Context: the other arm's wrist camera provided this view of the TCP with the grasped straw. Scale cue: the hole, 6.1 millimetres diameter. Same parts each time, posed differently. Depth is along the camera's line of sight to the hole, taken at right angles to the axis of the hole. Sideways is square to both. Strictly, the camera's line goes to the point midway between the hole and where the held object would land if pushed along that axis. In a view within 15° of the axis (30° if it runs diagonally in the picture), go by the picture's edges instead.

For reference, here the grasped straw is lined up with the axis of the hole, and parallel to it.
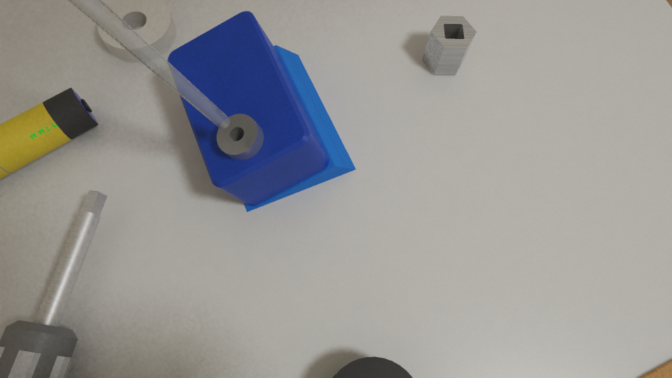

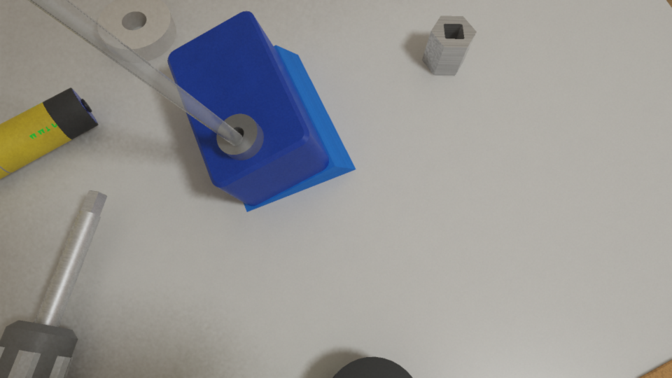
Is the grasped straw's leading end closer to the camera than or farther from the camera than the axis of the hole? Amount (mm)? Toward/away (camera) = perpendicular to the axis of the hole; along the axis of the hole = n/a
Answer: closer, 1.7 mm
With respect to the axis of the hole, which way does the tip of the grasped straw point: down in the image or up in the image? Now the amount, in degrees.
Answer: up, 2°
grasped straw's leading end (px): [236, 139]

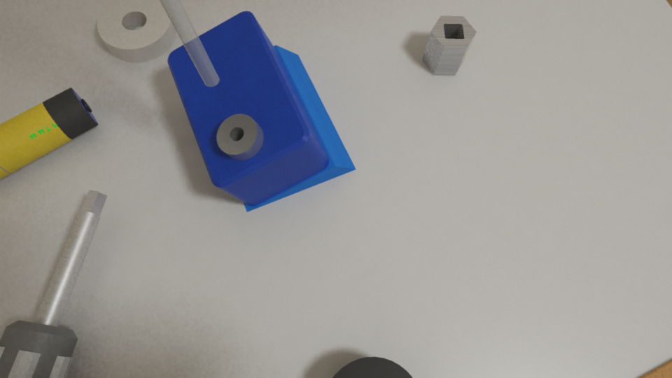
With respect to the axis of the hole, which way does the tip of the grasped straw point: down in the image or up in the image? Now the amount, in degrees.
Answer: down, 13°
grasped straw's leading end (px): [212, 81]

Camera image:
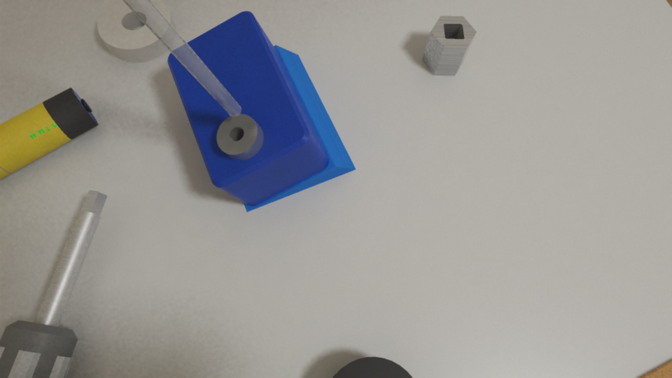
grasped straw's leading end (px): [234, 110]

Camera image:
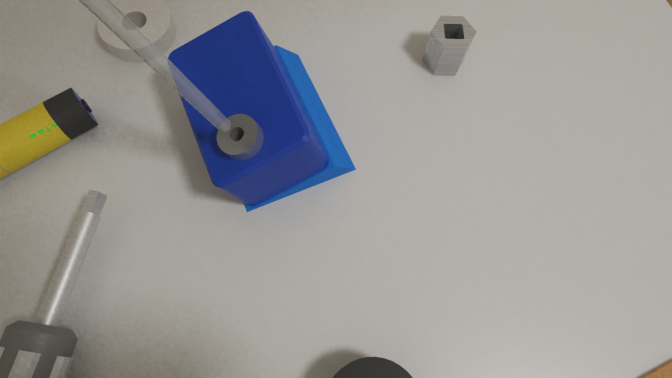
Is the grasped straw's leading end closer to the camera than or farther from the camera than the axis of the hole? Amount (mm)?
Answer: closer, 1.4 mm
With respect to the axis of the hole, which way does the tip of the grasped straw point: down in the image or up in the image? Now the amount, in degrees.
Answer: down, 2°
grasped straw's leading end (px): [224, 125]

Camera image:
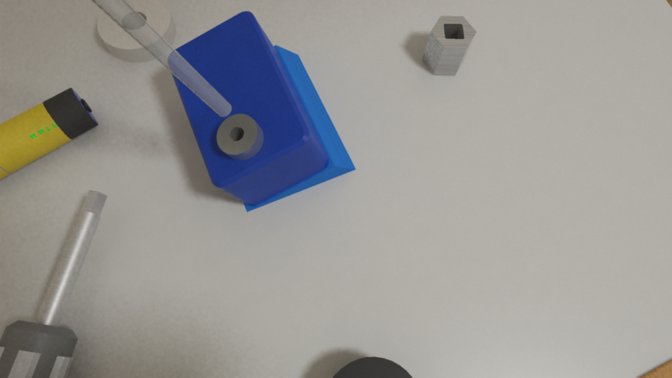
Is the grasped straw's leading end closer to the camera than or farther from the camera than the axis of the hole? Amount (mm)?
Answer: closer, 7.5 mm
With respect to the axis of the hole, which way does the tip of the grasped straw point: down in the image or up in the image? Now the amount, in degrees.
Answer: 0°
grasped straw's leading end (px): [224, 109]

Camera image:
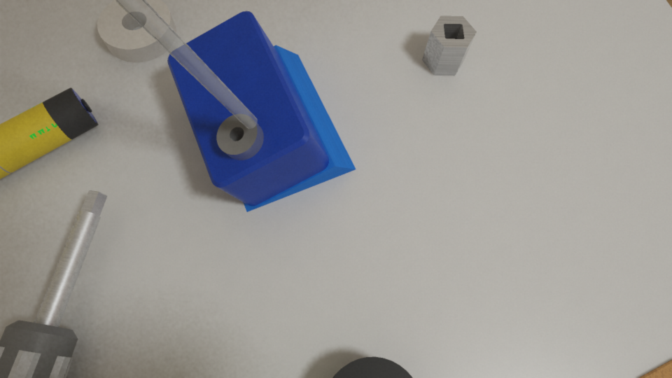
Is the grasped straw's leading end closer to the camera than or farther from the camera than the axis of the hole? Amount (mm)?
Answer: closer, 5.6 mm
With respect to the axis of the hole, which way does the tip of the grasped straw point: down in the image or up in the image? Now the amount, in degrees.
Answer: 0°
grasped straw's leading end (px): [250, 122]

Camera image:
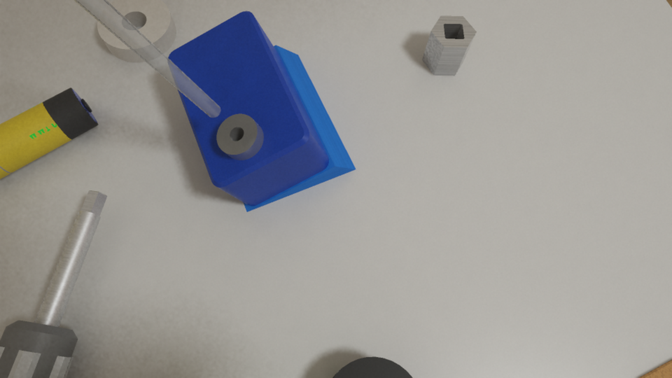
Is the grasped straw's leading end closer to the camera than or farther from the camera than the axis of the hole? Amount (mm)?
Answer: farther, 3.4 mm
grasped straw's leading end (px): [214, 111]
